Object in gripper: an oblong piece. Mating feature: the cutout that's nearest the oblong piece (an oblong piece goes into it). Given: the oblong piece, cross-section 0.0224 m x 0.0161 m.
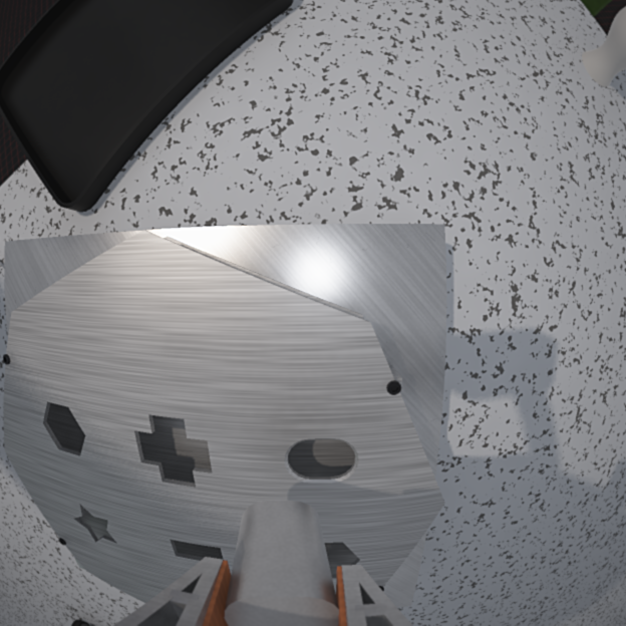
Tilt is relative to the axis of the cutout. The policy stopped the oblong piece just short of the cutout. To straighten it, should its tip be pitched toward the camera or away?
Its tip should be pitched toward the camera.
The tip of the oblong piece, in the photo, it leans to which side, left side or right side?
left
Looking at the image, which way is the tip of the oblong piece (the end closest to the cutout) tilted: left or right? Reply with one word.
left
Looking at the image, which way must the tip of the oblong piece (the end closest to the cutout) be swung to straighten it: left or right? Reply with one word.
right
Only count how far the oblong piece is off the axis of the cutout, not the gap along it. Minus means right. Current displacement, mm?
11 mm
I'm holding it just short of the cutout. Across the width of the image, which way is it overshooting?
To the left.
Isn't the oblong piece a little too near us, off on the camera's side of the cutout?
No
